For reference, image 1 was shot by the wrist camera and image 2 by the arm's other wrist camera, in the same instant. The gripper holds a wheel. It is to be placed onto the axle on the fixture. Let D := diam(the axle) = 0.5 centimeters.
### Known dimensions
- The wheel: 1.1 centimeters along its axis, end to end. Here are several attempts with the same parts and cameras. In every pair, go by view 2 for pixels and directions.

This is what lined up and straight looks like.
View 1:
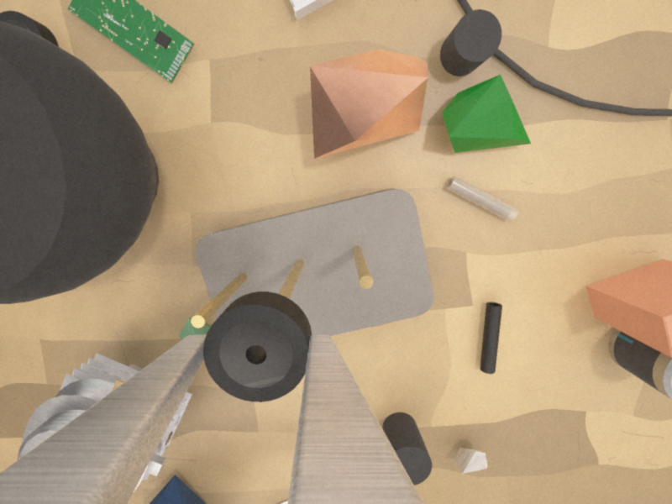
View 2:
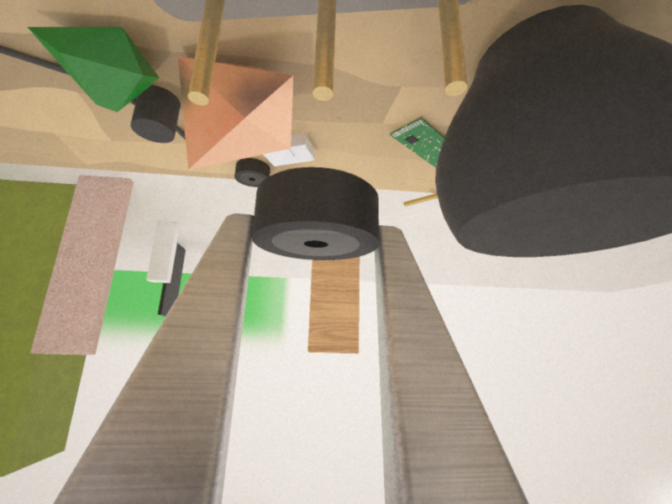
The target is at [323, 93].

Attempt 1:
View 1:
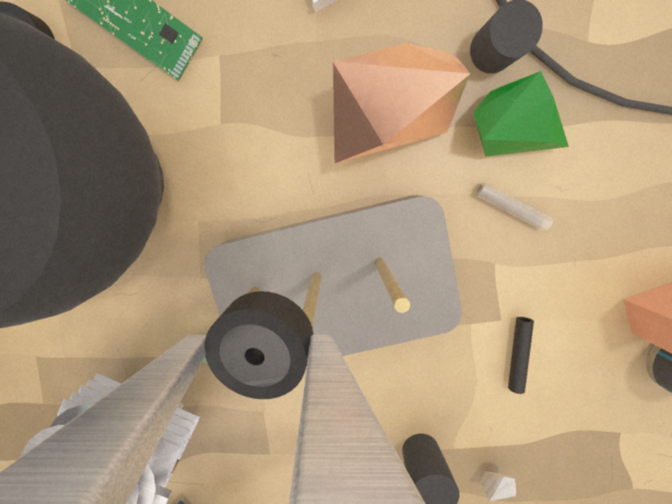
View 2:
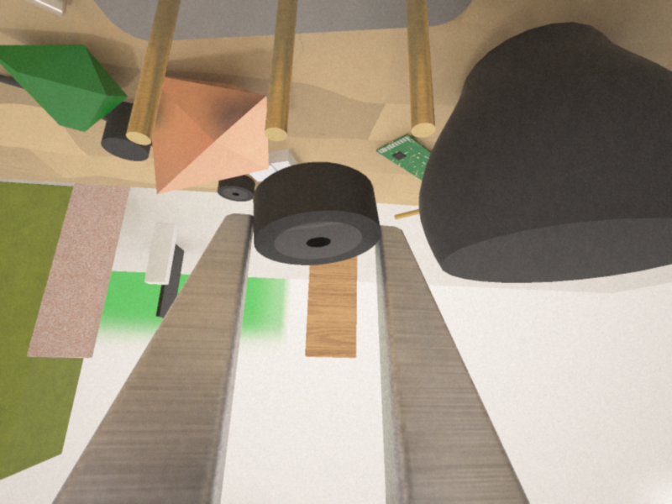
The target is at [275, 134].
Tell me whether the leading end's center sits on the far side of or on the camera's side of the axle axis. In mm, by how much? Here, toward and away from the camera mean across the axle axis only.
4.0 mm to the far side

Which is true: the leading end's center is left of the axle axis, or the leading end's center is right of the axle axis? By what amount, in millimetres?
9.5 mm right

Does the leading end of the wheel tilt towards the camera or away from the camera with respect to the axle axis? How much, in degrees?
7.4° away

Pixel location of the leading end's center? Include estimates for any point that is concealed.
[314, 197]

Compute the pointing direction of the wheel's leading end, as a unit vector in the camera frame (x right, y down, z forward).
[-0.11, -0.91, 0.39]

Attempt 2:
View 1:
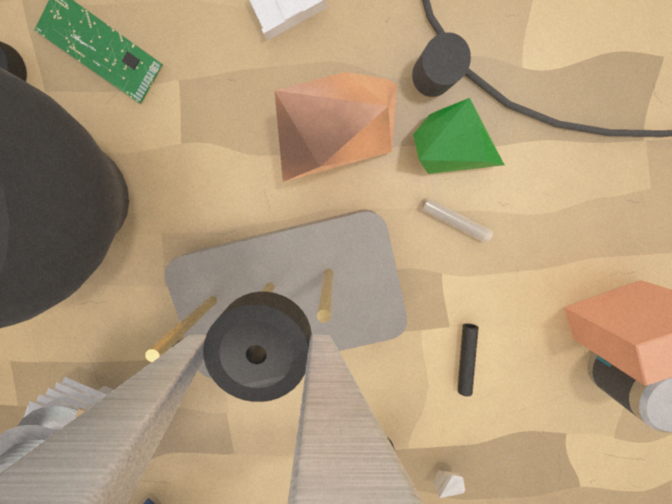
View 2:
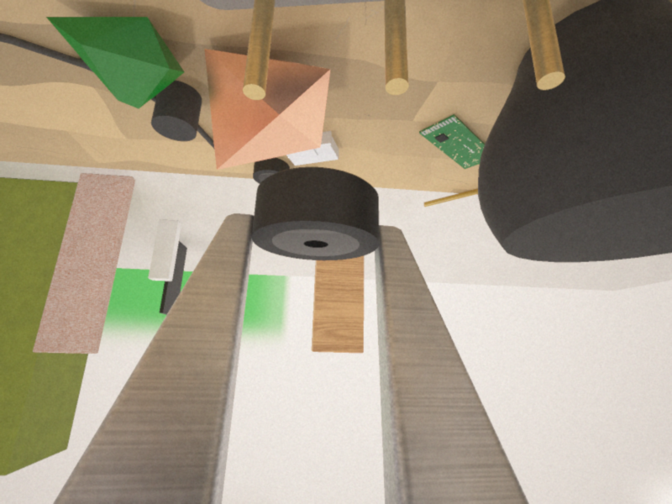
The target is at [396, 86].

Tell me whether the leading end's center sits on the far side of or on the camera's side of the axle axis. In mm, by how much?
7.5 mm to the far side

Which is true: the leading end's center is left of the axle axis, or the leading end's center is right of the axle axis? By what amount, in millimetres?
17.2 mm left

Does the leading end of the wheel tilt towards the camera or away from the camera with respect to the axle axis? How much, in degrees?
0.5° away

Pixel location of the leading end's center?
[318, 196]

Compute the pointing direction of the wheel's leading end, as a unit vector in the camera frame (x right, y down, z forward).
[0.03, -0.96, 0.29]

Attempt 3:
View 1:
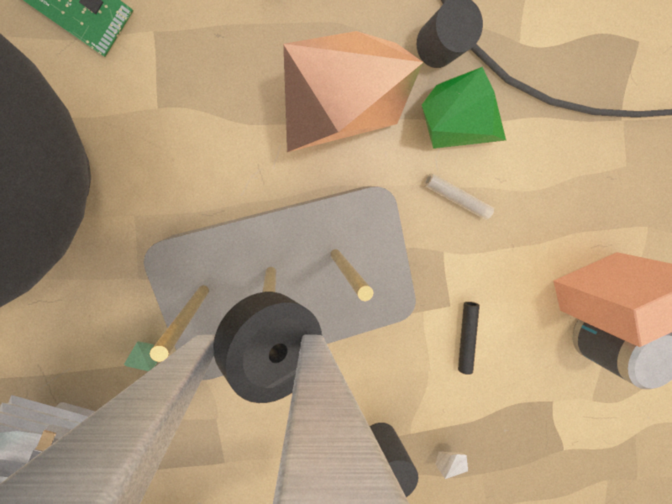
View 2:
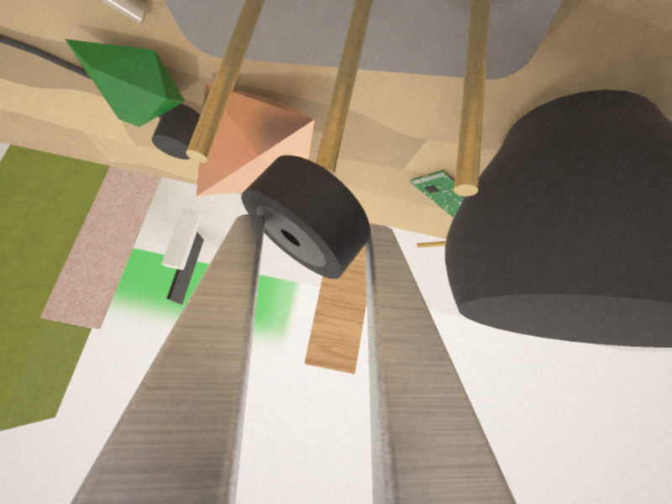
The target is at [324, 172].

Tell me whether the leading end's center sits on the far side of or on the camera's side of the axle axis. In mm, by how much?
0.9 mm to the camera's side

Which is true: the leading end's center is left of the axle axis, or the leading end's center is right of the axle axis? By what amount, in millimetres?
1.2 mm right

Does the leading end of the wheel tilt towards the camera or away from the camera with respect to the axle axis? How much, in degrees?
1.1° away

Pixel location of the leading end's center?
[322, 201]

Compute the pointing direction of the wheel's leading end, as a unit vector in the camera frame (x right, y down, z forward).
[0.59, -0.74, 0.33]

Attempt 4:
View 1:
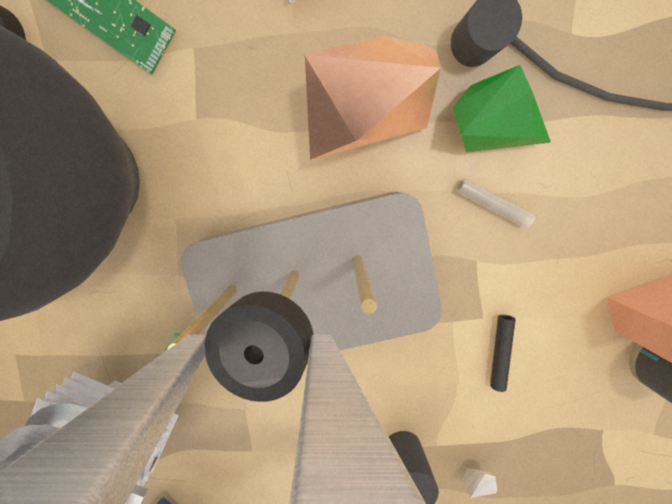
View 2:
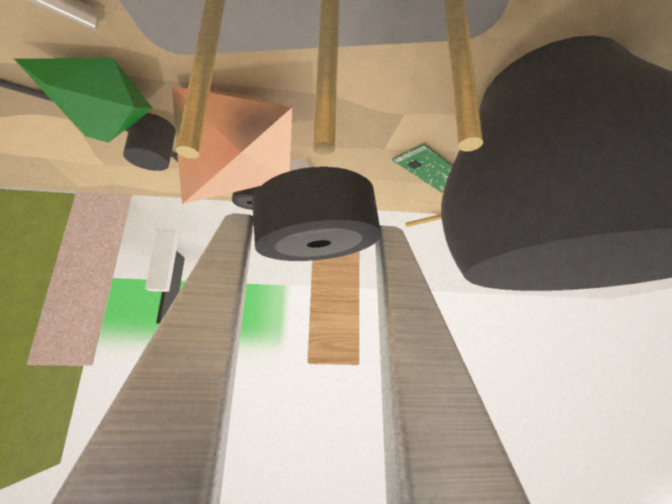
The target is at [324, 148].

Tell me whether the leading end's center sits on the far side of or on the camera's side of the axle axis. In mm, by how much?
2.9 mm to the far side

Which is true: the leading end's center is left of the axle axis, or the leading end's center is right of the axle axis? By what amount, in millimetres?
1.9 mm left

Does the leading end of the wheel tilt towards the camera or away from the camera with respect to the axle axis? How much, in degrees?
0.8° towards

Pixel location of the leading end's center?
[313, 196]

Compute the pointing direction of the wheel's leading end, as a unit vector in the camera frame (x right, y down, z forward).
[-0.12, -0.95, 0.28]

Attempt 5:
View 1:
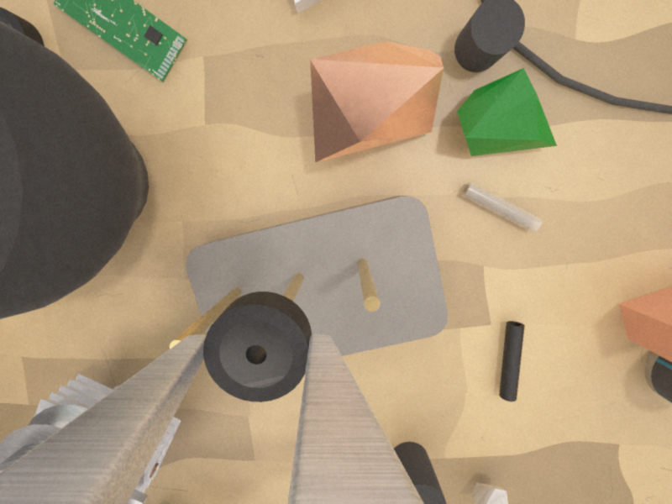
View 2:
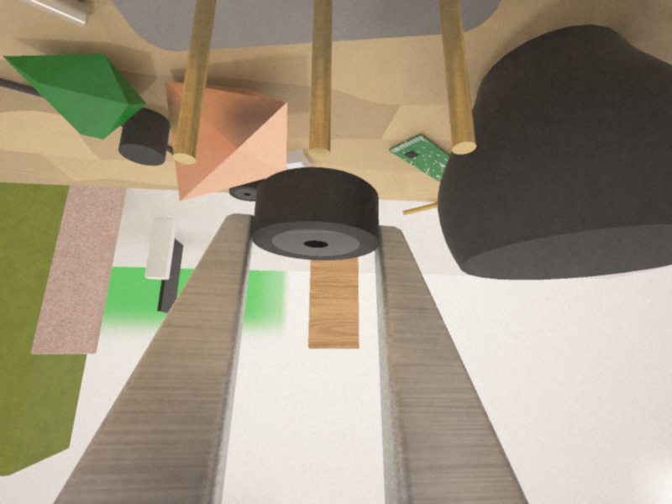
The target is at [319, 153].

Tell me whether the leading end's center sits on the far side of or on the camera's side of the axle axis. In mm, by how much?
1.3 mm to the far side

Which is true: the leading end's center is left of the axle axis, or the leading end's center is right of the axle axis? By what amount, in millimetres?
0.1 mm left

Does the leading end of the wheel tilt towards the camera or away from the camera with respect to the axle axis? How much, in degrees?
1.5° away

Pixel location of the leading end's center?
[318, 196]

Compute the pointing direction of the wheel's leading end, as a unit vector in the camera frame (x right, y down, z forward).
[0.03, -0.96, 0.29]
